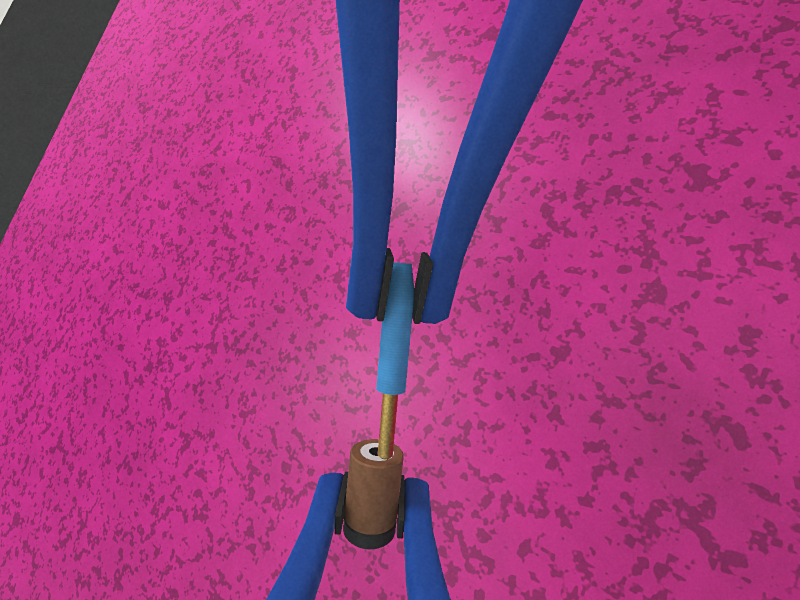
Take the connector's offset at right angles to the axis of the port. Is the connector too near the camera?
Yes
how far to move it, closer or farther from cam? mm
farther, 6.8 mm
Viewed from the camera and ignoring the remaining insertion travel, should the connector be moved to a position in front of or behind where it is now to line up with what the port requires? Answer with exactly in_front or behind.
behind
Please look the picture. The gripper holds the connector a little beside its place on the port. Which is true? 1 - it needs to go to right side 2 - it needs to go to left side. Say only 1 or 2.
2
